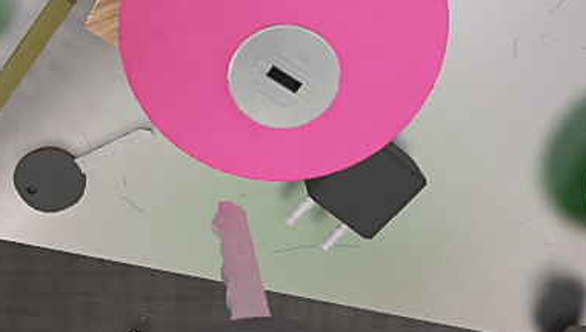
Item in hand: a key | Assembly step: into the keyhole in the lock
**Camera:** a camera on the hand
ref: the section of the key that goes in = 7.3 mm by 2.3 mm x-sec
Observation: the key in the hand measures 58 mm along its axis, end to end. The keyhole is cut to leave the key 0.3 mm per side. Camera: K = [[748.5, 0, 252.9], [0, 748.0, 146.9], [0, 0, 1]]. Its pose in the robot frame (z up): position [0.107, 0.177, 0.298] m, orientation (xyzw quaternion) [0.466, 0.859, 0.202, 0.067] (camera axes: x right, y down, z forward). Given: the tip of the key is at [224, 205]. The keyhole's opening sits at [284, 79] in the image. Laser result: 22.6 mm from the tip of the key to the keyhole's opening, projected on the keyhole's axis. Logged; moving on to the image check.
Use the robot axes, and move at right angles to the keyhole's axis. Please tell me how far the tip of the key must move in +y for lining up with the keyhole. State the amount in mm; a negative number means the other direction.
1

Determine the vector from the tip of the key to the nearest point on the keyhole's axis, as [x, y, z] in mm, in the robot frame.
[-21.3, 1.0, 2.0]

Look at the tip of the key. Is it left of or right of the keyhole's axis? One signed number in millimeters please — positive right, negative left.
-14

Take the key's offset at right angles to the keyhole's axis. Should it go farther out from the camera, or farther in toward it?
Farther in toward the camera, 17 mm.

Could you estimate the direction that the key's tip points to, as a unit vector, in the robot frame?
[-0.09, -0.16, -0.98]

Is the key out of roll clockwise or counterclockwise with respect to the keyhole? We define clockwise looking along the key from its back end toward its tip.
Counterclockwise

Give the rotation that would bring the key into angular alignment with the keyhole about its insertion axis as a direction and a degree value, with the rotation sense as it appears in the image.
clockwise 32.8 deg

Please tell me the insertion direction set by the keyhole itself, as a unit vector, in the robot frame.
[-0.10, 0.00, -1.00]
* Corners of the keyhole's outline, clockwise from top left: [273, 65], [302, 83], [295, 93], [265, 75]
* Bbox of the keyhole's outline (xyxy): [265, 65, 302, 93]
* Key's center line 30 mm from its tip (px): [247, 316]
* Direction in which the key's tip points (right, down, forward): [-0.16, -0.55, 0.82]
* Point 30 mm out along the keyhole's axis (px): [293, 147]
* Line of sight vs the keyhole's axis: 23.9°
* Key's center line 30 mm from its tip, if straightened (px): [221, 306]
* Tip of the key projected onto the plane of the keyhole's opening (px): [225, 150]
